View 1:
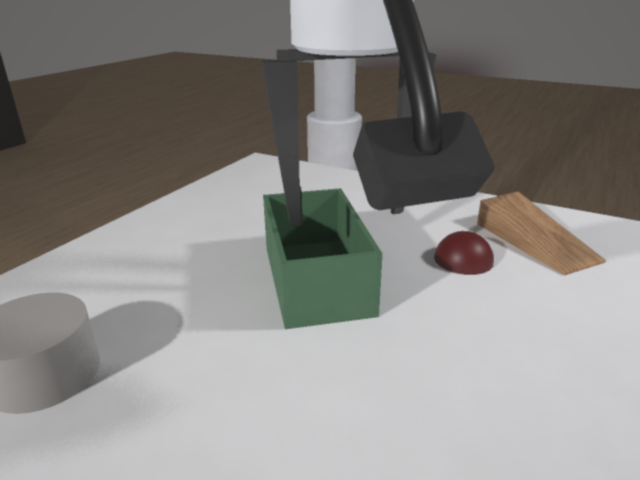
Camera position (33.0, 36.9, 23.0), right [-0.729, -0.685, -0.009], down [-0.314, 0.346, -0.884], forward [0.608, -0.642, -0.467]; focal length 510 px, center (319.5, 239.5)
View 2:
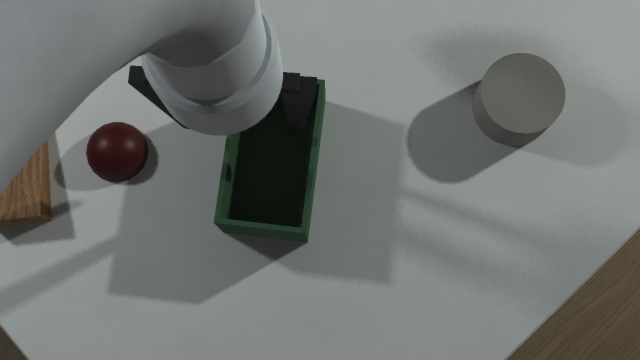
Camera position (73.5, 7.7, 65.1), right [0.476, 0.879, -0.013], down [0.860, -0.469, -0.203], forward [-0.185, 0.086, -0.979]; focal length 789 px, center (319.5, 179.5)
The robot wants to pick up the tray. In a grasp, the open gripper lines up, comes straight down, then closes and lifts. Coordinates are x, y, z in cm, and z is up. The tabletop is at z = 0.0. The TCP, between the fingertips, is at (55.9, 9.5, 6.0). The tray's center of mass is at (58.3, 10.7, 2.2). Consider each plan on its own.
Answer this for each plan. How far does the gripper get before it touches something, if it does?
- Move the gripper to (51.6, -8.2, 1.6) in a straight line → About 4.9 cm
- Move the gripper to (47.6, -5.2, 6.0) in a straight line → All the way
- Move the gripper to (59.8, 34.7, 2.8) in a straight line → About 10.1 cm
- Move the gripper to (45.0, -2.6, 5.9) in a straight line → All the way
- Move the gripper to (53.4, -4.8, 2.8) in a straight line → About 5.2 cm
